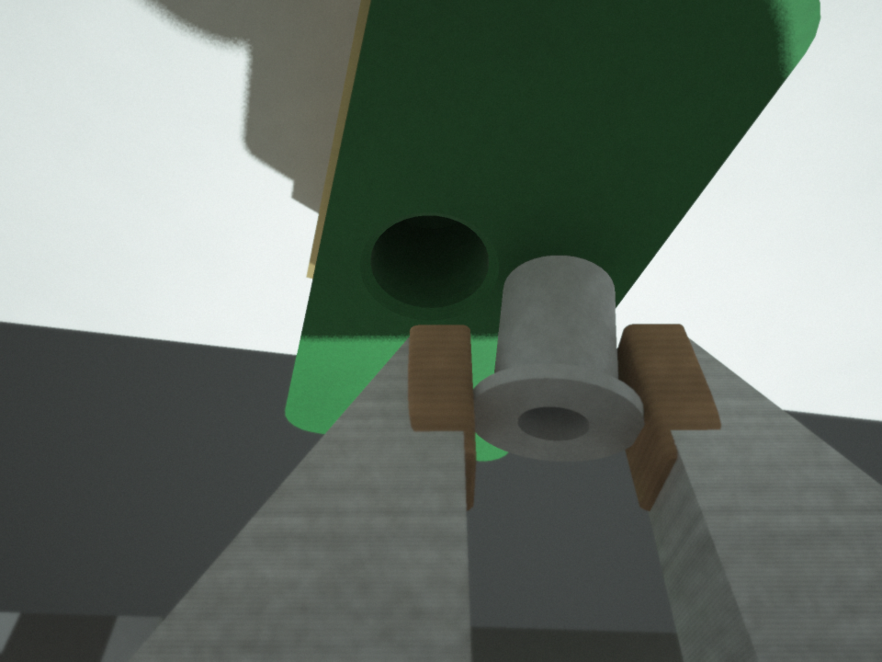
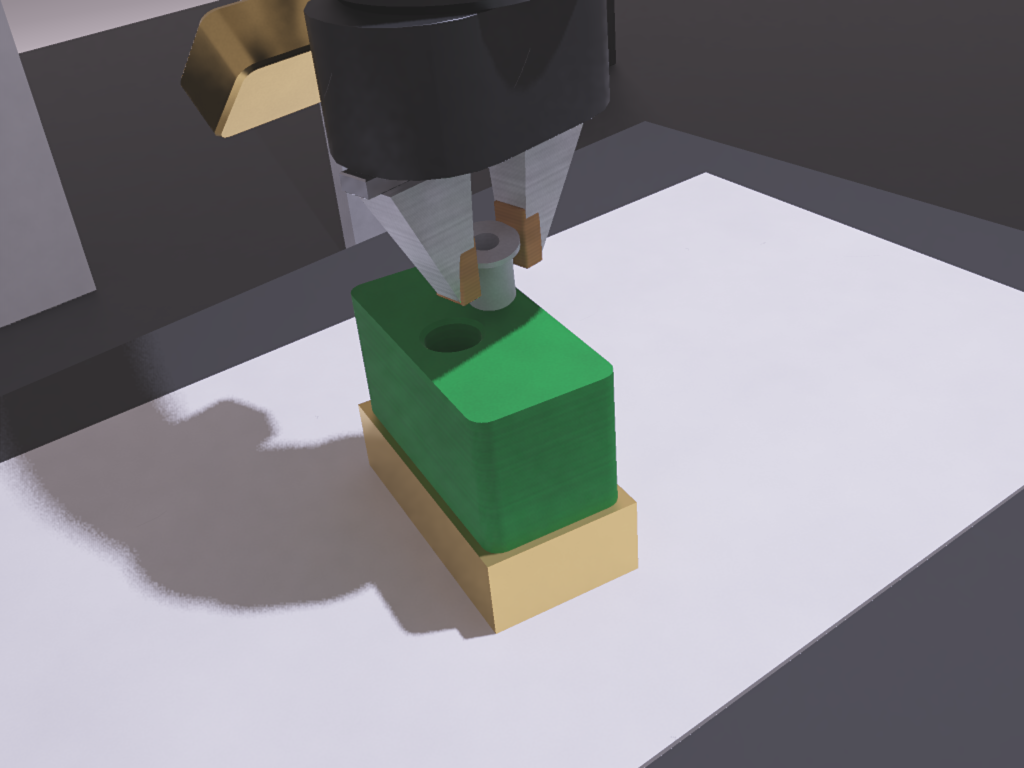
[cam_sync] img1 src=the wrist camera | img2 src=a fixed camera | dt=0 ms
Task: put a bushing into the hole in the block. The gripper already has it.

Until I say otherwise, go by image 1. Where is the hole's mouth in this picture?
(429, 271)
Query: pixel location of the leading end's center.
(557, 293)
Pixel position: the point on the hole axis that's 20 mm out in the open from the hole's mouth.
(427, 366)
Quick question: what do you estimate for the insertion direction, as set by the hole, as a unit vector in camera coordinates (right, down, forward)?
[0.00, -0.72, 0.69]
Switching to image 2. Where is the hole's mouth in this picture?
(452, 334)
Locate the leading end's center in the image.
(491, 294)
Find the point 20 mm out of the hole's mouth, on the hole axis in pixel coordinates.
(445, 280)
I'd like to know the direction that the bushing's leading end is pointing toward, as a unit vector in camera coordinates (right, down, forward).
[0.08, 0.70, 0.71]
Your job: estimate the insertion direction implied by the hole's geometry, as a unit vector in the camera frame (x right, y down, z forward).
[0.08, 0.83, 0.55]
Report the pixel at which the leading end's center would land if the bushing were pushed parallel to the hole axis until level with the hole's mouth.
(492, 309)
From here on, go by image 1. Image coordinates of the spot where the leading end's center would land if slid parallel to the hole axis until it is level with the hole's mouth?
(552, 268)
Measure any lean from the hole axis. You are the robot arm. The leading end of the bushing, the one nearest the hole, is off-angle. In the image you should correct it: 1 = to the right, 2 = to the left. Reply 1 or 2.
2
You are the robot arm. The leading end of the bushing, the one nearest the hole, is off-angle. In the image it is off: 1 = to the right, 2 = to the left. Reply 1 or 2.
1
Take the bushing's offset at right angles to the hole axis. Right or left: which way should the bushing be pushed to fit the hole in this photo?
It should be pushed to the left.
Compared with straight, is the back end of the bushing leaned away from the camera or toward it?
Away from the camera
